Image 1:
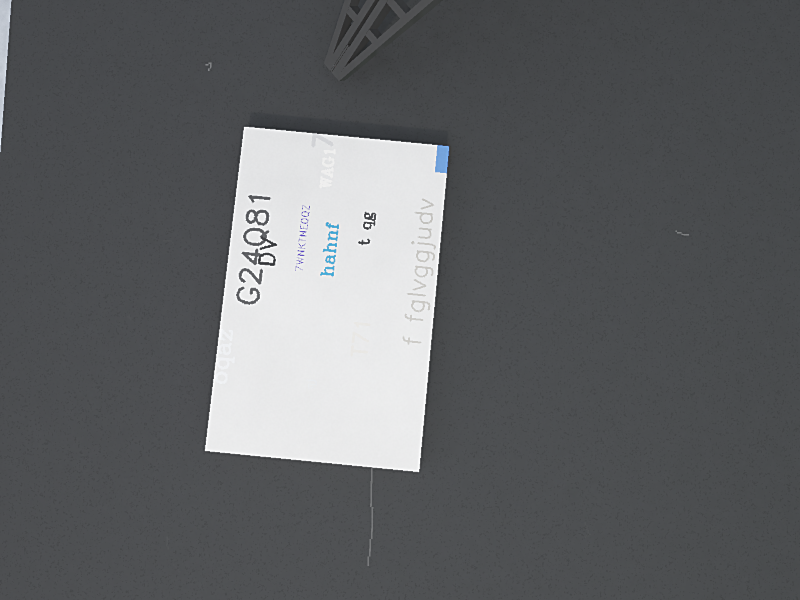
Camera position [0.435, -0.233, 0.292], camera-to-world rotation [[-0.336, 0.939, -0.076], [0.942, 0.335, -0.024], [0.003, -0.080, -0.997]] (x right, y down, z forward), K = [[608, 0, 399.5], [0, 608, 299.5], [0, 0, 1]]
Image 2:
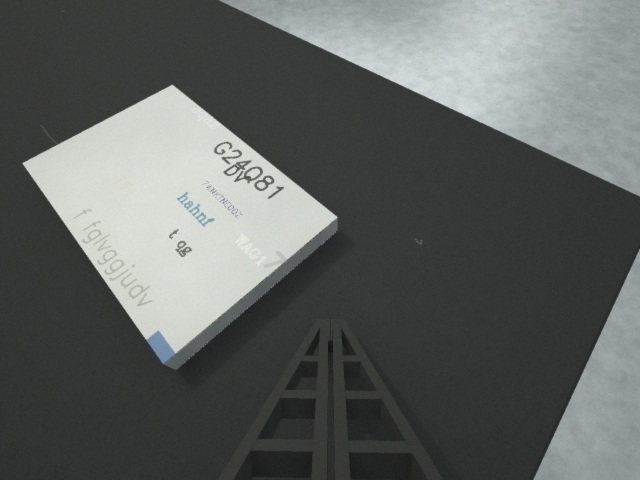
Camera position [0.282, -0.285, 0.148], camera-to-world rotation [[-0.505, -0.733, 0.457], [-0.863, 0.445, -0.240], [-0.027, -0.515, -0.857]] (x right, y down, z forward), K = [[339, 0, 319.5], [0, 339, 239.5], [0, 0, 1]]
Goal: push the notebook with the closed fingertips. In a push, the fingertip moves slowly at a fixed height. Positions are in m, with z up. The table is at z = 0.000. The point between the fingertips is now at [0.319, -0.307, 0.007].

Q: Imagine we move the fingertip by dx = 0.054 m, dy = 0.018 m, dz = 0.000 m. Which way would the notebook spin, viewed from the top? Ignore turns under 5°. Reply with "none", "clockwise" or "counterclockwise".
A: none

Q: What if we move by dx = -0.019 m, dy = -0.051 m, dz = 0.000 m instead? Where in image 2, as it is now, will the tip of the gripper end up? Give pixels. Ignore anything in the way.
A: [454, 302]

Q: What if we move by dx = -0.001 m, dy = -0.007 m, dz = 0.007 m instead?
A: [346, 313]
